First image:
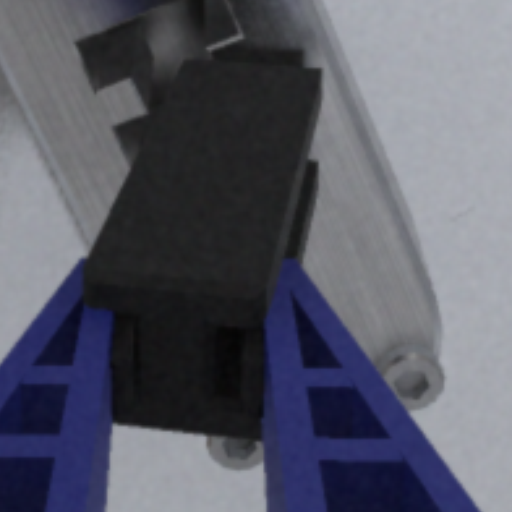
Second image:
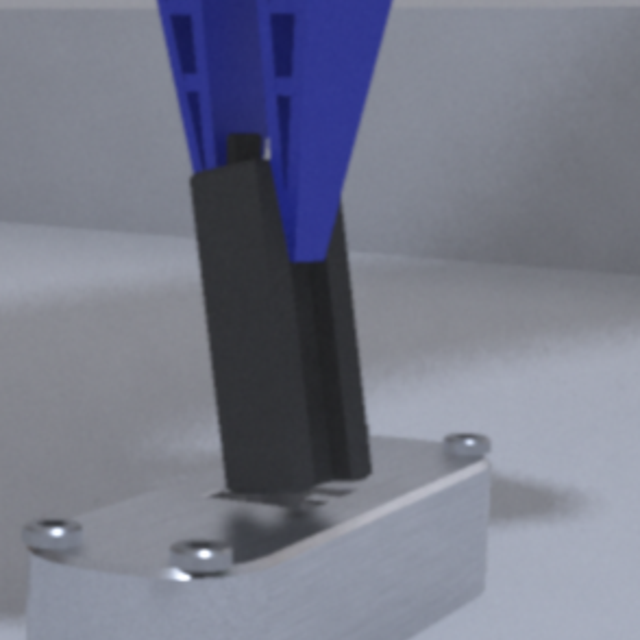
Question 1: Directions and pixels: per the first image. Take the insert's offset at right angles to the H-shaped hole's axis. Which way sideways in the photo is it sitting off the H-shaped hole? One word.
right

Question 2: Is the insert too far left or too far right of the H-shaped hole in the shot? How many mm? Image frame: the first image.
Right, 7 mm

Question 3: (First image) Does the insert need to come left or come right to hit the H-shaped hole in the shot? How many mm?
Left, 7 mm

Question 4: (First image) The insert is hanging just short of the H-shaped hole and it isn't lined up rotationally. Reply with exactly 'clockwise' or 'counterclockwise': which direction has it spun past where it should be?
clockwise

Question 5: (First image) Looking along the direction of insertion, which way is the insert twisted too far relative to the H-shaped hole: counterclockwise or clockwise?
clockwise

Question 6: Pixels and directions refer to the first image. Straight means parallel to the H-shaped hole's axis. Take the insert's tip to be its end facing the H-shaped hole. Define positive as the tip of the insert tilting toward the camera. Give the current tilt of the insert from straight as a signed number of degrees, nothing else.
2

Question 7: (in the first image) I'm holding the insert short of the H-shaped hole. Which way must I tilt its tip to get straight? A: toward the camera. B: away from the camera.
B

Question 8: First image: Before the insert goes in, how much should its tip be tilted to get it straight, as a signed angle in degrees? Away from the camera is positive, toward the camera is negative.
+2°

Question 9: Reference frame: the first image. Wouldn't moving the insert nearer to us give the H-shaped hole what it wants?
Yes

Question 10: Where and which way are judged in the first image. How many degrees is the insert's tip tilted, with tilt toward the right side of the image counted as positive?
10°

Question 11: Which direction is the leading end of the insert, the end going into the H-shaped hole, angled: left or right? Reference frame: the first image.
right
